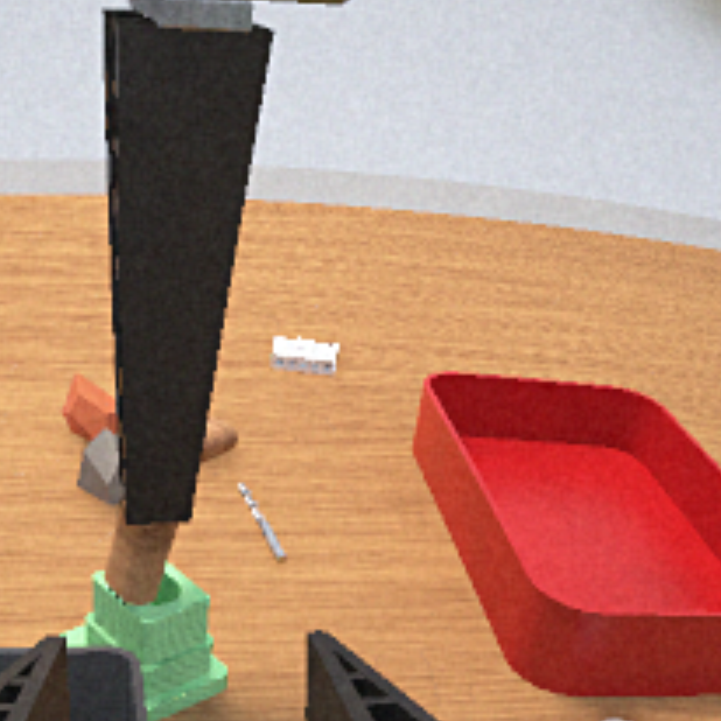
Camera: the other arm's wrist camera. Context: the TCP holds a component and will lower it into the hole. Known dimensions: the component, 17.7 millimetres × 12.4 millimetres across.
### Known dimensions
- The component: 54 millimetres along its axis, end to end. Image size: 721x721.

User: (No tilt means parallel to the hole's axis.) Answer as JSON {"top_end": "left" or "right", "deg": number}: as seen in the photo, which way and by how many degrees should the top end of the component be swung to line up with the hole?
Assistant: {"top_end": "left", "deg": 12}
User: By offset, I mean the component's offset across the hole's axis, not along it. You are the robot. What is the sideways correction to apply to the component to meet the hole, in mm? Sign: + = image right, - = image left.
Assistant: +6.0 mm
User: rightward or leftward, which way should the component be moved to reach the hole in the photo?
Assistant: rightward
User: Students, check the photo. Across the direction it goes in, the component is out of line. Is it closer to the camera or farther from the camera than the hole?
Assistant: Closer
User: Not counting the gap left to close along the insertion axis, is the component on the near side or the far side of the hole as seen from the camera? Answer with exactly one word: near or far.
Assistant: near
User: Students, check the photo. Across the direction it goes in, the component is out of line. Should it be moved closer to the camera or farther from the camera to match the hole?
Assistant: Farther
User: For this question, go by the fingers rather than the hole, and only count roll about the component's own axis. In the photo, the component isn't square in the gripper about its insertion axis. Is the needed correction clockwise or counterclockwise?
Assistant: Clockwise
